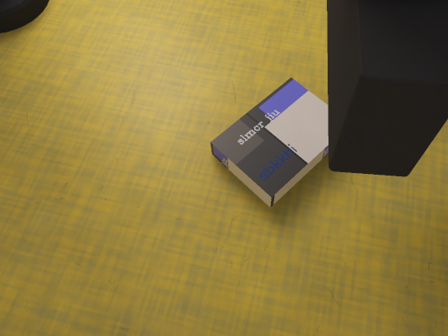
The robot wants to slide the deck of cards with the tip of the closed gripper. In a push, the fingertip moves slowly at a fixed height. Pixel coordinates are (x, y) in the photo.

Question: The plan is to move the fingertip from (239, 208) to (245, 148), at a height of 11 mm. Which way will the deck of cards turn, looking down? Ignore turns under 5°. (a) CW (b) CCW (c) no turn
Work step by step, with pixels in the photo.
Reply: In the photo, it goes mostly up.
The center of mass is at (281, 138).
The push's line passes left of the center of mass.
Pushing up, left of the center of mass, turns it clockwise.
Answer: a
